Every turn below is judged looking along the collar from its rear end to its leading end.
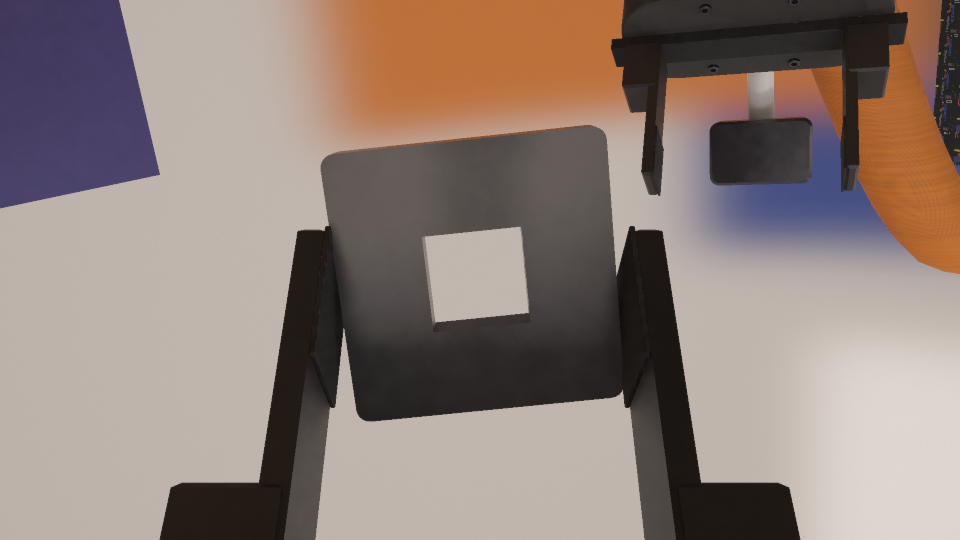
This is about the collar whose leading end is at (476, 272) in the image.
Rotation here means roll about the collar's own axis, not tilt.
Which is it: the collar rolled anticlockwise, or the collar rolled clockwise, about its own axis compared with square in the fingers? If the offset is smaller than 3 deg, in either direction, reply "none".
anticlockwise
